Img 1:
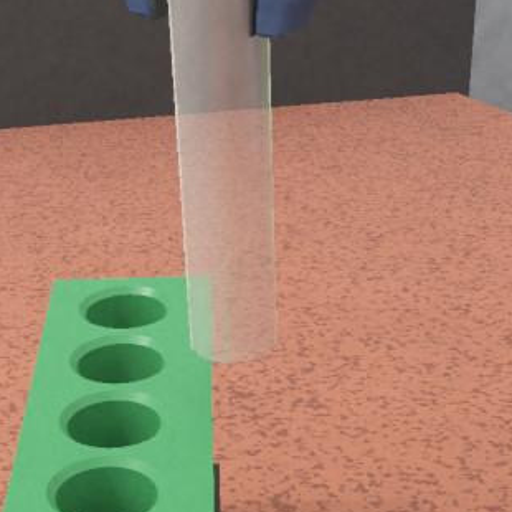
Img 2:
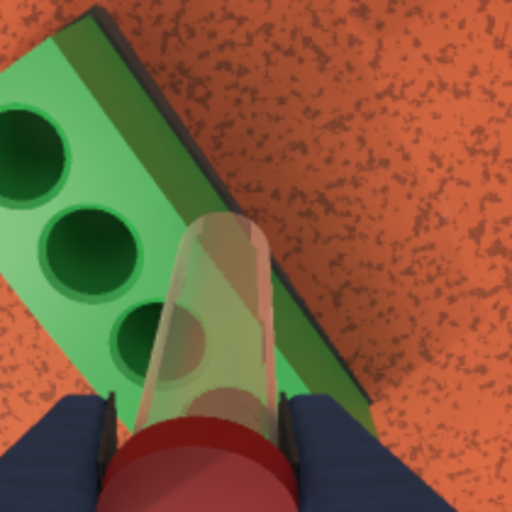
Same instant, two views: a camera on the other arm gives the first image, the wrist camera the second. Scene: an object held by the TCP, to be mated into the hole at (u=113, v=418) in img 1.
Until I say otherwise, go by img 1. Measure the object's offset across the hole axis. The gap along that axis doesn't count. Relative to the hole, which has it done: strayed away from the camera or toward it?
away

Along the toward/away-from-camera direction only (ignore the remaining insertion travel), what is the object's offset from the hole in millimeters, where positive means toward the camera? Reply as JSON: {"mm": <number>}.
{"mm": -13.5}

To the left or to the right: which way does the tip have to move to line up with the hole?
Left

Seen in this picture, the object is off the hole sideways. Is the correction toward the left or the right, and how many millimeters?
Toward the left, 28.8 mm

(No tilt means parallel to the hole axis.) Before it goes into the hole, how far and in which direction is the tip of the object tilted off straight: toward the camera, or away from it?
2° toward the camera

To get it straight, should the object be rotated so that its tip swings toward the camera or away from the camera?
Away from the camera
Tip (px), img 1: (233, 346)
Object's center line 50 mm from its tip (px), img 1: (224, 138)
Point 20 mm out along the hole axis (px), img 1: (108, 342)
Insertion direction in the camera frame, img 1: [0.06, 0.82, 0.57]
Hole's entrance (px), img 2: (161, 345)
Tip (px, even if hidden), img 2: (223, 253)
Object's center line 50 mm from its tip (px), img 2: (214, 354)
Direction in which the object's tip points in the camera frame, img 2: [0.04, -0.21, 0.98]
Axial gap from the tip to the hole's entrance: 10.3 mm
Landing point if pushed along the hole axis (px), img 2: (223, 238)
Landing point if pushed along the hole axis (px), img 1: (234, 384)
